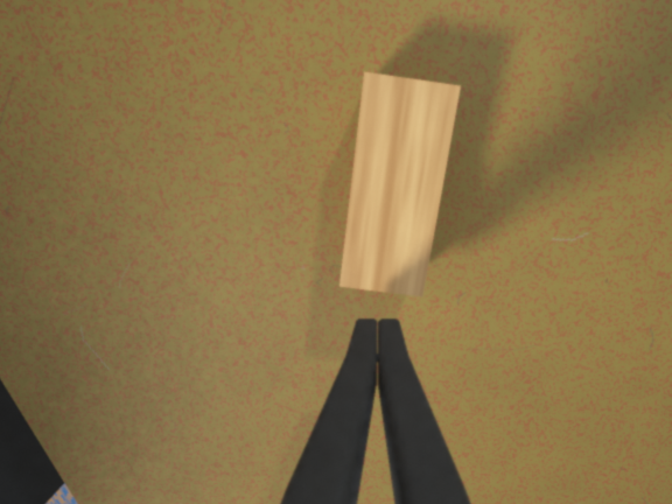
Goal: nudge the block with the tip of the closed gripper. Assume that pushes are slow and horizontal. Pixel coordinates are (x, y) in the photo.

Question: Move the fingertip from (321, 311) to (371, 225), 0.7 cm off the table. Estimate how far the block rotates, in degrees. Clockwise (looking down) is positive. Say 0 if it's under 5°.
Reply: 0
